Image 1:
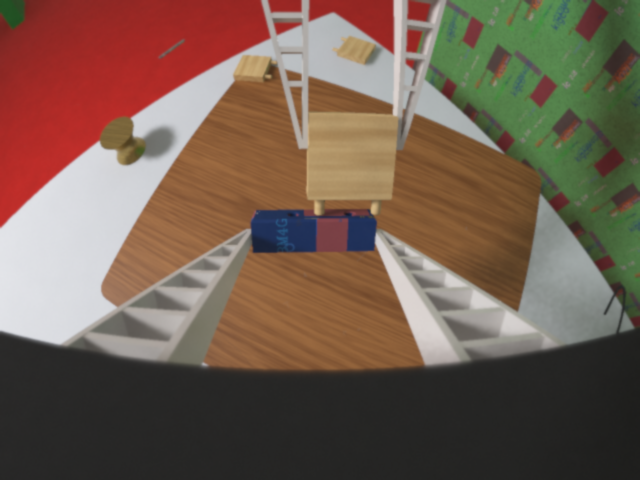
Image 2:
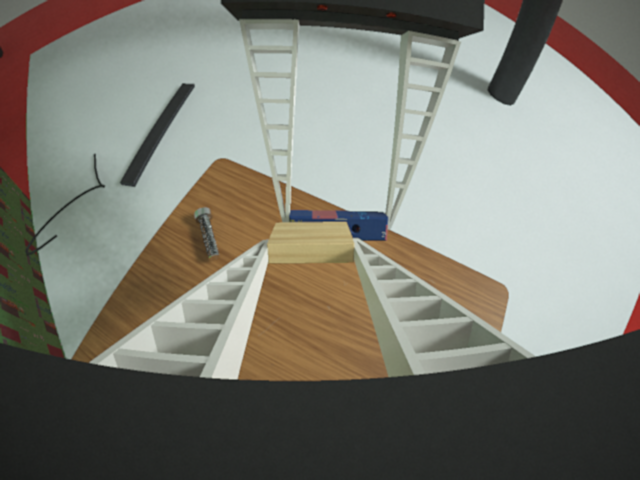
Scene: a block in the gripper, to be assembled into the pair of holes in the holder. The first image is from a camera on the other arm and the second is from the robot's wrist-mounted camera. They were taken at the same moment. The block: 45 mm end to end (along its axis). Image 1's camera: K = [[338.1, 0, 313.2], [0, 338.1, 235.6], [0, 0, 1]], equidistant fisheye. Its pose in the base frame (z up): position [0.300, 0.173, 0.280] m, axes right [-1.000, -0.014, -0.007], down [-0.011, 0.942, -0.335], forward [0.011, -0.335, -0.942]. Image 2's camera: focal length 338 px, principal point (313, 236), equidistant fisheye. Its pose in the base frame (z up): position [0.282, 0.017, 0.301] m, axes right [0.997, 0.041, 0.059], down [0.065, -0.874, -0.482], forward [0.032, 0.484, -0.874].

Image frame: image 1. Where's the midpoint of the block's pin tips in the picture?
(347, 214)

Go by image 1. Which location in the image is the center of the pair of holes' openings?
(321, 213)

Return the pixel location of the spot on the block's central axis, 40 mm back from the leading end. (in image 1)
(352, 125)

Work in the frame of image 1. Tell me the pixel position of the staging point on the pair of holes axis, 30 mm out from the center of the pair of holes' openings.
(322, 148)

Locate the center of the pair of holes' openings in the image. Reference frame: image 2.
(332, 228)

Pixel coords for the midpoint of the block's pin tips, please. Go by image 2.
(311, 226)

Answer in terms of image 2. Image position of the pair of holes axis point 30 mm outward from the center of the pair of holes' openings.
(336, 245)

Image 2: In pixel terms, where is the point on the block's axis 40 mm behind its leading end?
(310, 249)

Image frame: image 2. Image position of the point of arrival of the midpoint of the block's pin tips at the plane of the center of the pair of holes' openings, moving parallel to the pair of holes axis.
(311, 226)

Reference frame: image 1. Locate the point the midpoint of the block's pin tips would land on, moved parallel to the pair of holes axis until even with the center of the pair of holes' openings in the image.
(347, 214)

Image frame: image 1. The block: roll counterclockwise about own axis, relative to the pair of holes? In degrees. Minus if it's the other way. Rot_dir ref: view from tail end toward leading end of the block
+1

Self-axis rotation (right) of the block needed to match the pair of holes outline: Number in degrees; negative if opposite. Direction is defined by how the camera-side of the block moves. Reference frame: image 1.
-1

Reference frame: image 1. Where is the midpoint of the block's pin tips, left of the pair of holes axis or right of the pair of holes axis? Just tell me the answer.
Right

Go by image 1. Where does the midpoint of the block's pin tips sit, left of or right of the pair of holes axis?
Right

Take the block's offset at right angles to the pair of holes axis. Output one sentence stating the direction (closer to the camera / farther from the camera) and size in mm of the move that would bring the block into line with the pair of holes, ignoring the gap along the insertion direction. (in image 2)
Move it 3 mm farther from the camera.

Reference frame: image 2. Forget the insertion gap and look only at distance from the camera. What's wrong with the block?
Too close to the camera.
